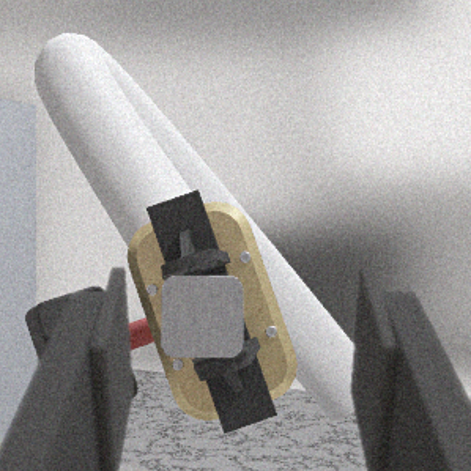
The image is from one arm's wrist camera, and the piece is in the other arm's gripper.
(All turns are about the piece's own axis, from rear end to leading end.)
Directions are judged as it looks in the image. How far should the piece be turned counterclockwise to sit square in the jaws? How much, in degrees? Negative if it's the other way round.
20
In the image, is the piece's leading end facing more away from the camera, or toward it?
toward
